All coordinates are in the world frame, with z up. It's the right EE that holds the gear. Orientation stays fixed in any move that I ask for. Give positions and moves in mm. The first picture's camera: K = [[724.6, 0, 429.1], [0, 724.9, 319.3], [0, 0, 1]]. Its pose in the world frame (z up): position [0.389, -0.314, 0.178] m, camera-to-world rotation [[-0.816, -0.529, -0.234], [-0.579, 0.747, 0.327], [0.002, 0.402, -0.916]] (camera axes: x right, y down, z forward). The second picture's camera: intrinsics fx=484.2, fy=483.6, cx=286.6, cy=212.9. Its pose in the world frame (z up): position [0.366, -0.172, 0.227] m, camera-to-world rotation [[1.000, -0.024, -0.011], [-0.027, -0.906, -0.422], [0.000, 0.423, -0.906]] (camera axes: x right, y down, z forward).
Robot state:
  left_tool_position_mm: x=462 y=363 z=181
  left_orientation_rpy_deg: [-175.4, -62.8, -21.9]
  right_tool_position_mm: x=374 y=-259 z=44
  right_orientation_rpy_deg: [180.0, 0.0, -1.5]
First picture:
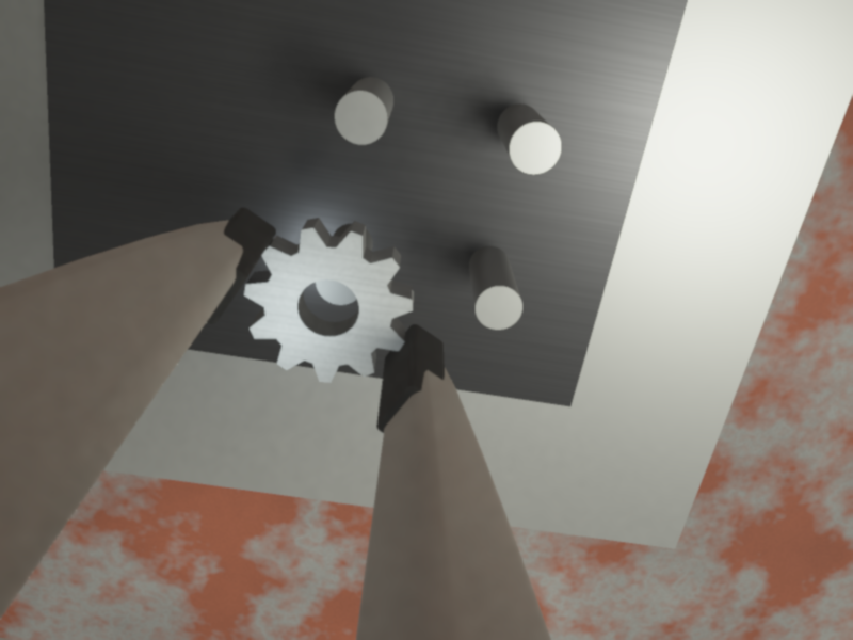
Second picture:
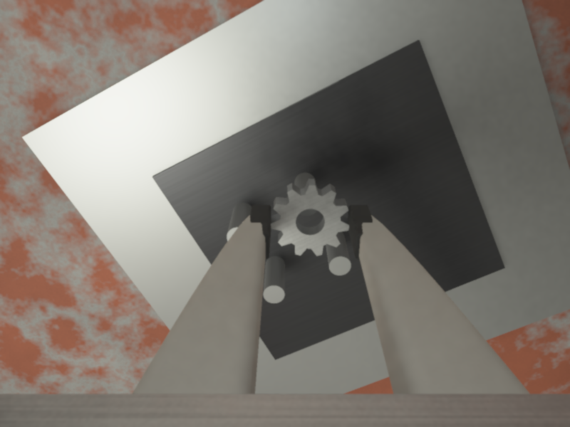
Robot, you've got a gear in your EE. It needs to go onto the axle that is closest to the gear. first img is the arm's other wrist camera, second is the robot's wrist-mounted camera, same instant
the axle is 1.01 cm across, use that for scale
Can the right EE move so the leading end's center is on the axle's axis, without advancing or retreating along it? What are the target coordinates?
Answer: x=373 y=-259 z=44
